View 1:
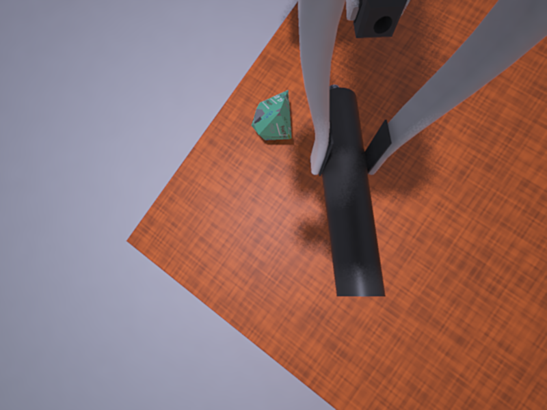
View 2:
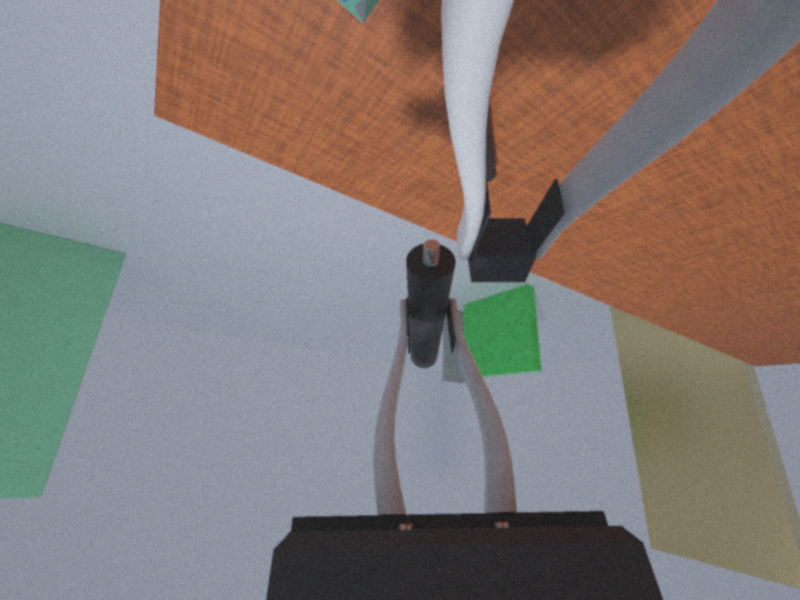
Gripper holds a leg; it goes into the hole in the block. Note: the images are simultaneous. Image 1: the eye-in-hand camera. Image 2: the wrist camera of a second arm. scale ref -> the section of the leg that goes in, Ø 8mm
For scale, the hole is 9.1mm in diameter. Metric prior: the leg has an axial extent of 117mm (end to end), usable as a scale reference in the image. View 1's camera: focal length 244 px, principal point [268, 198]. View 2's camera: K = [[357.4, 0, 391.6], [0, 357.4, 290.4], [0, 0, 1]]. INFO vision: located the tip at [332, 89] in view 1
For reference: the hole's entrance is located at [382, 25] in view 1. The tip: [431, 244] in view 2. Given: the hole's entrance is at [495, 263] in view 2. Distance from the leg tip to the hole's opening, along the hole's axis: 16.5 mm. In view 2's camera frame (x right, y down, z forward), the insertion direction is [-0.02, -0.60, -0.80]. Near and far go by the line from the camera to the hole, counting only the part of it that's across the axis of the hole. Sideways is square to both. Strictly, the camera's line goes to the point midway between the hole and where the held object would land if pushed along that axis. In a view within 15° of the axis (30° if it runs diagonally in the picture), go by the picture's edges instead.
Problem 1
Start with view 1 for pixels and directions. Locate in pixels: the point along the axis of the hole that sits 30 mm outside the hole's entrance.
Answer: [392, 66]
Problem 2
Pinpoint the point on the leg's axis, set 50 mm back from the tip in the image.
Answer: [342, 161]
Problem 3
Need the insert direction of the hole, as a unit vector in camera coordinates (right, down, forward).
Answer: [0.01, -0.93, 0.37]
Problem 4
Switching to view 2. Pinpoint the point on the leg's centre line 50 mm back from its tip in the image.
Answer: [427, 304]
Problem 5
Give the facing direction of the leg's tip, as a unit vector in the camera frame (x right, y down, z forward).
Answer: [-0.04, -0.60, -0.80]
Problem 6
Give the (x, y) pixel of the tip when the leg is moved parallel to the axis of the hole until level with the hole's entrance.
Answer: [434, 218]
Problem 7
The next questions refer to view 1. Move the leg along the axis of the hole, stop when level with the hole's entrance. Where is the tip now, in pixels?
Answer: [330, 69]
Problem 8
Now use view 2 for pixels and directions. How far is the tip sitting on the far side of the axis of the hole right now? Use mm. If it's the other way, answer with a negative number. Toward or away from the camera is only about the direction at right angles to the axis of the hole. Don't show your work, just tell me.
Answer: 20.1
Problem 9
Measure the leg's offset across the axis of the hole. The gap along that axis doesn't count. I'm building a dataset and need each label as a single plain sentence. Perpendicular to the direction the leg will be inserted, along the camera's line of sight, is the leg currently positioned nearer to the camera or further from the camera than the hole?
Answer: It is positioned further from the camera.
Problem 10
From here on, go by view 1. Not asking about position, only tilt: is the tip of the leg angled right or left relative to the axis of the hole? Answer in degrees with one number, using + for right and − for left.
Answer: -1
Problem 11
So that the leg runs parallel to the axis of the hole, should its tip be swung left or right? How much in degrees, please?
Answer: right, 1 degree
